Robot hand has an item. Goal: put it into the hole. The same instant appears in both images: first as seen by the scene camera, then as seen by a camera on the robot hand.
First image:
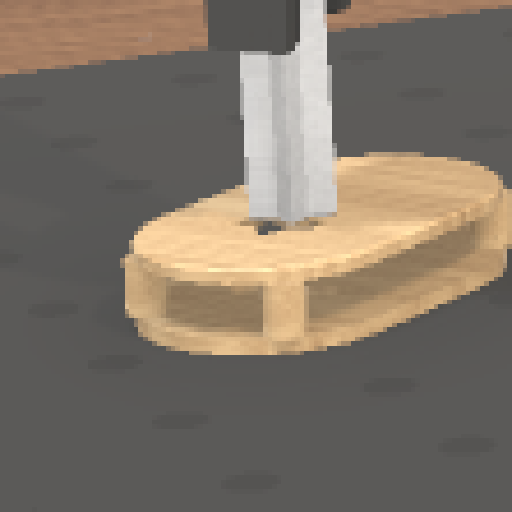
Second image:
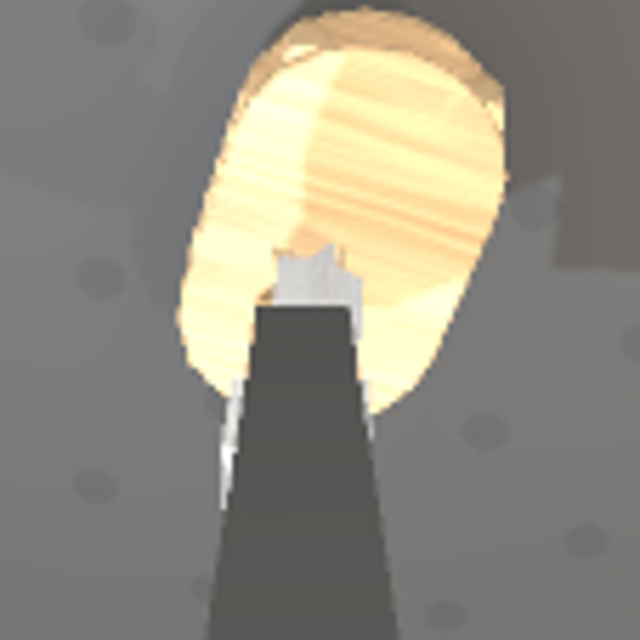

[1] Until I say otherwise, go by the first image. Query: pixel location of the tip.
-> (293, 214)
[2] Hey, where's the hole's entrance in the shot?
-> (280, 219)
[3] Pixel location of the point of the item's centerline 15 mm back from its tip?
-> (286, 90)
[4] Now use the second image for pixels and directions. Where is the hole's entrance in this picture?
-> (309, 288)
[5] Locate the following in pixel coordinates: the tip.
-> (317, 277)
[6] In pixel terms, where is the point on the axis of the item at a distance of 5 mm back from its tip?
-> (315, 301)
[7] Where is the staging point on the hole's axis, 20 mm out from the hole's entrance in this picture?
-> (299, 391)
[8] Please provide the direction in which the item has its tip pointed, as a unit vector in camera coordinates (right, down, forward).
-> [0.04, -0.61, 0.79]
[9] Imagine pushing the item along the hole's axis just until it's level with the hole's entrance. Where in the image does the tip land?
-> (317, 276)
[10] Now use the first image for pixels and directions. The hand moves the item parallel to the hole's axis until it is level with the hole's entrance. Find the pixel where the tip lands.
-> (293, 215)
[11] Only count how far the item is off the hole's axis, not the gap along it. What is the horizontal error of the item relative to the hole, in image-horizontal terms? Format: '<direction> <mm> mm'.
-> right 1.5 mm
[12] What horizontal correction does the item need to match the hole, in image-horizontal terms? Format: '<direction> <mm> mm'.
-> left 1.5 mm
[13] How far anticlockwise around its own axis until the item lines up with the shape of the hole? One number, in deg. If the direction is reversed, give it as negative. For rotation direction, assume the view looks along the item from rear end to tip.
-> -17.9
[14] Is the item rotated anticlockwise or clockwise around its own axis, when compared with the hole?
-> anticlockwise
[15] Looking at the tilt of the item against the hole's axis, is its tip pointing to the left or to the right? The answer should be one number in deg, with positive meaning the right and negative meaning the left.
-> +0.5
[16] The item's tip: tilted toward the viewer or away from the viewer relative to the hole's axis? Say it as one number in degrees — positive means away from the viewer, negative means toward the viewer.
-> +0.4
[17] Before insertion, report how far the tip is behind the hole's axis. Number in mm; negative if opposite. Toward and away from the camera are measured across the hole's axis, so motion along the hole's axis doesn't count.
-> +1.2
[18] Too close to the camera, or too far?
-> Too far.
